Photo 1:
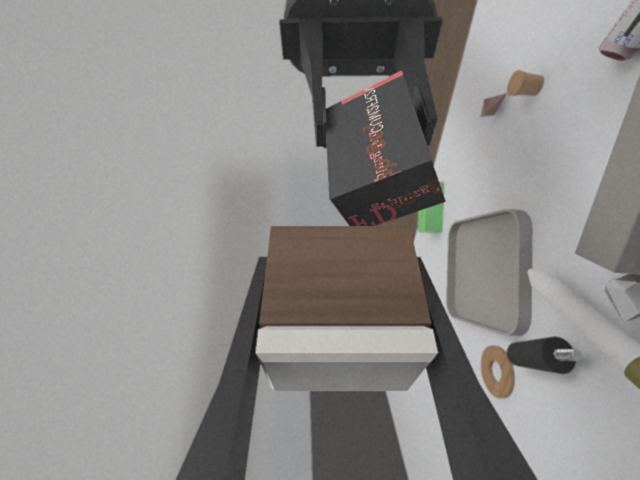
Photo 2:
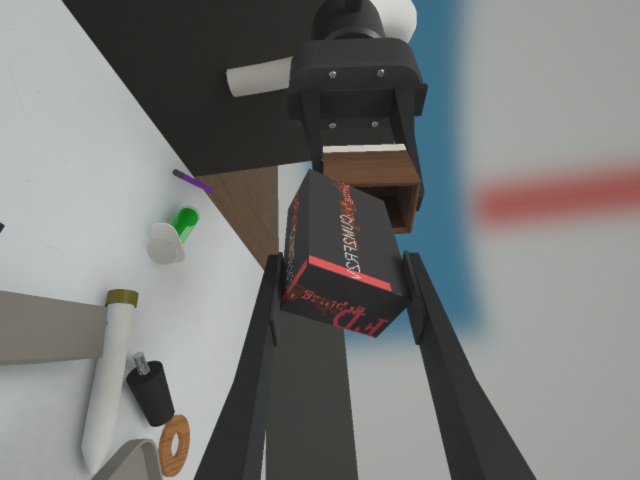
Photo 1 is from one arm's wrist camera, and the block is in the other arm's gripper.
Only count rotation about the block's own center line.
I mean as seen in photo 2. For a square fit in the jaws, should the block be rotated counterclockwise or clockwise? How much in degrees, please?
27° counterclockwise
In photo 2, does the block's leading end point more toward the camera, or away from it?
away
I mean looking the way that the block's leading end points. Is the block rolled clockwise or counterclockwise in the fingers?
clockwise
